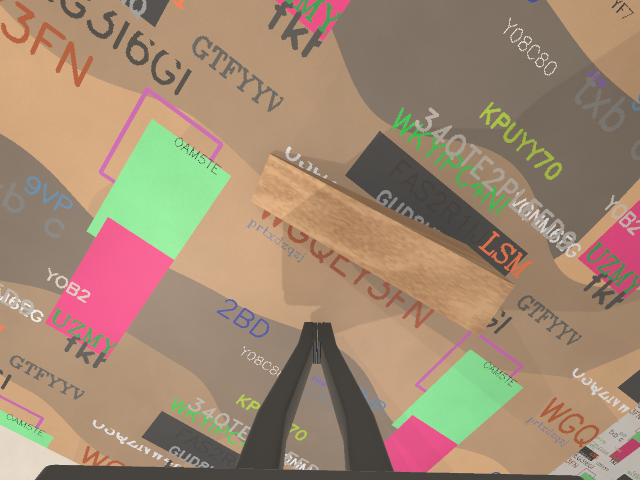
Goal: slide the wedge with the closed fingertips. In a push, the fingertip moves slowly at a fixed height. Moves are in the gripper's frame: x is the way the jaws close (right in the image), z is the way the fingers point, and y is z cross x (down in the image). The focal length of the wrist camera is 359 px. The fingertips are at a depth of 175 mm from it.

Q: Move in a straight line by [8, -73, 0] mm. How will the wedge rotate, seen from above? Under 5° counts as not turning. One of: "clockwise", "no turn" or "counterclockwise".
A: clockwise
